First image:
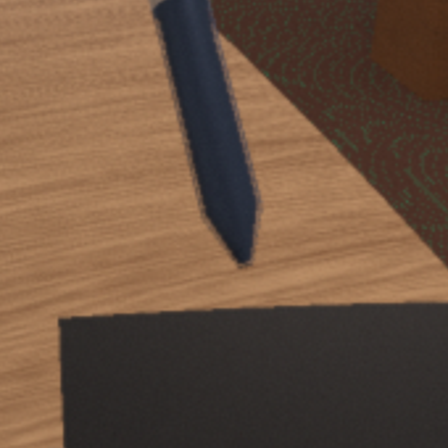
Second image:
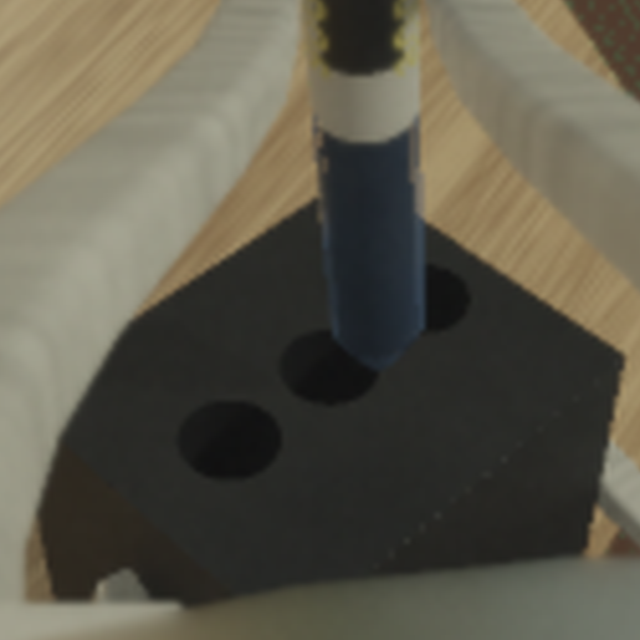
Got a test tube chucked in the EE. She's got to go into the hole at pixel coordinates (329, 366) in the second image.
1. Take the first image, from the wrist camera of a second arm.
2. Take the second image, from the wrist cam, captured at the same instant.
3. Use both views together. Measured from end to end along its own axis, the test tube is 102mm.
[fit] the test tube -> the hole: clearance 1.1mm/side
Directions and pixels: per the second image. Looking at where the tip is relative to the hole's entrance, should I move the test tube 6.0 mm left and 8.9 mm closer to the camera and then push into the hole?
Not yet. That move goes the wrong way. Tilt the test tube's rear end 3° right and 10° farther from the camera, pivoting on its tip. Move the test tube 6.0 mm left and 8.9 mm farther from the camera. Then slide it straight in.
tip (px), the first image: (245, 265)
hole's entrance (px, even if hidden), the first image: (256, 347)
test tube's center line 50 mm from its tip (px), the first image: (181, 9)
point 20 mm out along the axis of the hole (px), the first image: (248, 240)
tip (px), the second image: (378, 361)
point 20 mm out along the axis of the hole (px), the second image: (330, 258)
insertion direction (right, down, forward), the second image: [-0.02, 0.80, 0.60]
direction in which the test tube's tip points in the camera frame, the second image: [0.03, 0.68, 0.73]
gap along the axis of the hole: 11.6 mm
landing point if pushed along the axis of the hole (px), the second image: (376, 421)
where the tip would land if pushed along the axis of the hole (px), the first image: (250, 332)
